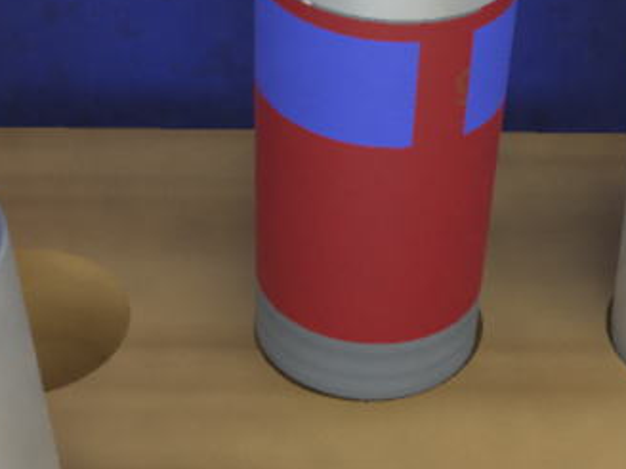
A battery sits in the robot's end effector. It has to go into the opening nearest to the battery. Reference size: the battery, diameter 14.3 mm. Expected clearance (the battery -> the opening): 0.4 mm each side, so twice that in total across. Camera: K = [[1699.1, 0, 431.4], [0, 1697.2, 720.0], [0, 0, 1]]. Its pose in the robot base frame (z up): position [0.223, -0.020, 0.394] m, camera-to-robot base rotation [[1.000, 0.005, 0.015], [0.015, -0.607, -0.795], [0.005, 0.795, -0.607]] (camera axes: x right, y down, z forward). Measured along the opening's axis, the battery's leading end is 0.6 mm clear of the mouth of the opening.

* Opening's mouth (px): (368, 323)
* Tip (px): (365, 329)
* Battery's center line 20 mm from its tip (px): (382, 47)
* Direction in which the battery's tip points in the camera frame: [-0.08, 0.61, 0.79]
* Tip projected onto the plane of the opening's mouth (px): (365, 336)
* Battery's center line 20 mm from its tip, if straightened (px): (359, 47)
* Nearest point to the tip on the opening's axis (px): (368, 317)
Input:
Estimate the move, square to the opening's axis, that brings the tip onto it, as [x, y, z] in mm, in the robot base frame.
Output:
[0.2, 0.0, -1.3]
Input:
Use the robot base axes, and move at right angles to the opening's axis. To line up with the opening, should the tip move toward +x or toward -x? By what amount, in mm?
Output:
+x, 0.2 mm
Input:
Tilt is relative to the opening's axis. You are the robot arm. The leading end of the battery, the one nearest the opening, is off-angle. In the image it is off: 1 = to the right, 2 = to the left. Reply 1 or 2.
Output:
2
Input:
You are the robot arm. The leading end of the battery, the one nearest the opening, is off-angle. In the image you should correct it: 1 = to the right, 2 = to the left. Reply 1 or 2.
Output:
1
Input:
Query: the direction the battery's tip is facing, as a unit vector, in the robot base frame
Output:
[-0.06, -1.00, 0.01]
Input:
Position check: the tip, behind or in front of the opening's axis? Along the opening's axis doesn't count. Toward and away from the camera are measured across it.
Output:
In front
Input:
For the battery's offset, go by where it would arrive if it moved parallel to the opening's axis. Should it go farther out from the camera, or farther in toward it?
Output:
Farther out from the camera, 1.3 mm.
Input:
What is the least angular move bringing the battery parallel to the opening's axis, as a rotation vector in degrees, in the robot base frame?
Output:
[0, 0, 4]
